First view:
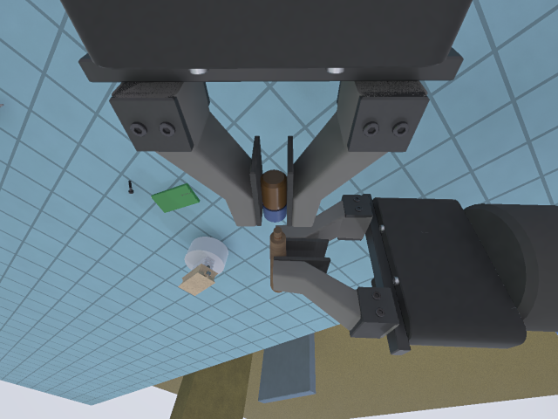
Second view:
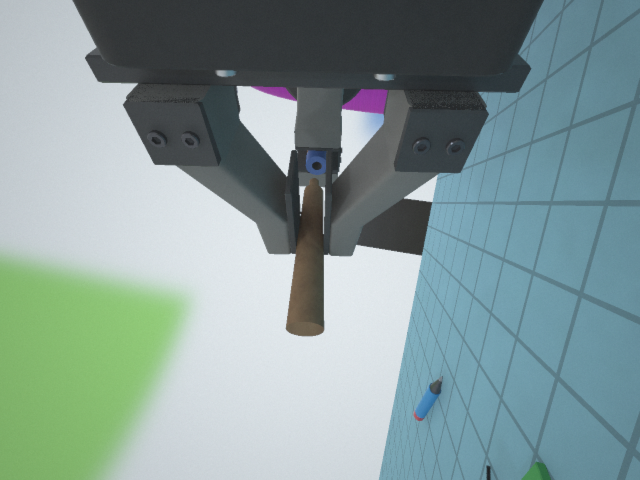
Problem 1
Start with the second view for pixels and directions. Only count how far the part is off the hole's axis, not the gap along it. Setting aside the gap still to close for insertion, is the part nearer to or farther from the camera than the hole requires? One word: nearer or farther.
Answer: nearer
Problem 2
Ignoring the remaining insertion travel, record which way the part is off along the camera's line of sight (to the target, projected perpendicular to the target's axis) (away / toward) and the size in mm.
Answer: Toward, 1.0 mm
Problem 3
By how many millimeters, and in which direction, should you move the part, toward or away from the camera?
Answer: 1.0 mm away from the camera
